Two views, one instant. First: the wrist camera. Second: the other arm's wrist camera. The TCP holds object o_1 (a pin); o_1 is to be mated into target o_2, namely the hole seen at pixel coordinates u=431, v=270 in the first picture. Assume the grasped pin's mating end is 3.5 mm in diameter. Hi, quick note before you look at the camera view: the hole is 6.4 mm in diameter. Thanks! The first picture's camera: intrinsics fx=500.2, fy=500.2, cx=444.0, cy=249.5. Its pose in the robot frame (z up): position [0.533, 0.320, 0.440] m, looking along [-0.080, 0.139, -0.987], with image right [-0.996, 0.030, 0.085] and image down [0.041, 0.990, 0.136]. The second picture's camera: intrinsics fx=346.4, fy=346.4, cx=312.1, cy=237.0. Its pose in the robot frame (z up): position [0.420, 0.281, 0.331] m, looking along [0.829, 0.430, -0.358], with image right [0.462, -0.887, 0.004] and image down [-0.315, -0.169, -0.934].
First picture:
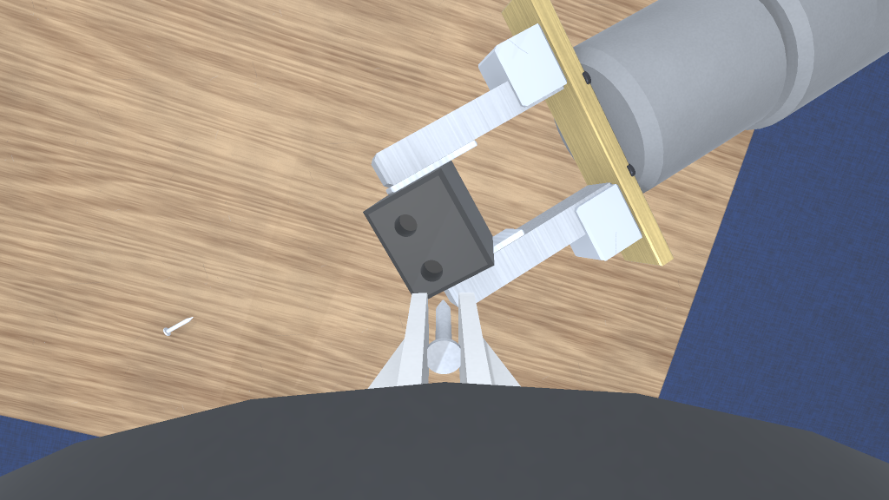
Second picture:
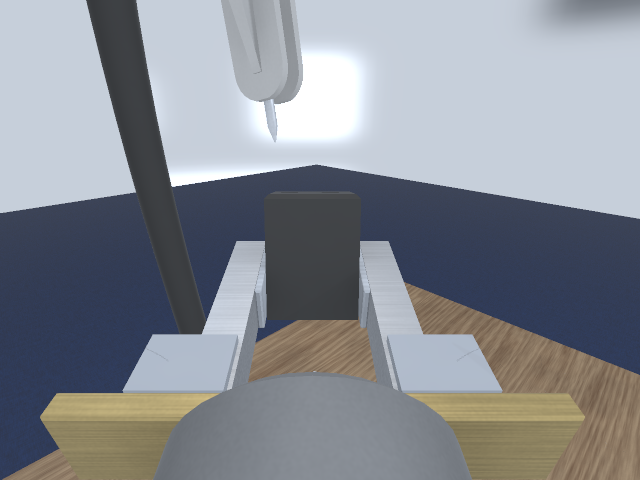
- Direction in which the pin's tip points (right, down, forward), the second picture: [0.14, 0.97, 0.19]
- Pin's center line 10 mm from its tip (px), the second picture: (270, 112)
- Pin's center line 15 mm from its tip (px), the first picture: (443, 330)
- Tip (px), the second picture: (275, 142)

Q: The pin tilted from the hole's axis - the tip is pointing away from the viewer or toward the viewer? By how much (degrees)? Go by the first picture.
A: 5 degrees toward

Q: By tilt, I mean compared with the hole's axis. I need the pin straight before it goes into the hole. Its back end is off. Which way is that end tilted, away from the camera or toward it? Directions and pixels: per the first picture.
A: Away from the camera.
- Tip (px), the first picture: (443, 300)
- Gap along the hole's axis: 17 mm
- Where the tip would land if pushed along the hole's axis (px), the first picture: (448, 280)
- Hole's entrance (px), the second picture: (289, 192)
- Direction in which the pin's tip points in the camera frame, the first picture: [-0.01, -0.34, 0.94]

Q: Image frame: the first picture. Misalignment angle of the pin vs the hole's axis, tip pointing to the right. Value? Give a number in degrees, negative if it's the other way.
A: -7

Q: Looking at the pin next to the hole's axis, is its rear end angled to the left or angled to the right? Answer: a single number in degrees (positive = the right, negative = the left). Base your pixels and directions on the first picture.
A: 7
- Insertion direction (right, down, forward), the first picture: [0.08, -0.23, 0.97]
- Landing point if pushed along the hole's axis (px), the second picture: (276, 192)
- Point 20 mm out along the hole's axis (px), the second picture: (289, 135)

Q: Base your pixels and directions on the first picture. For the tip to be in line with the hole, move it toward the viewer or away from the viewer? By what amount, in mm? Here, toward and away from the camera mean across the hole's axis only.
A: 1 mm toward

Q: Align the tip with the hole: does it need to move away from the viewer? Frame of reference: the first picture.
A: No

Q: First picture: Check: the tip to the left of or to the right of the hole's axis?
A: Right

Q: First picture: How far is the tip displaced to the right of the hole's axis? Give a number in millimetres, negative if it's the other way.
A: 5
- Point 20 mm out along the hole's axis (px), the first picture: (423, 293)
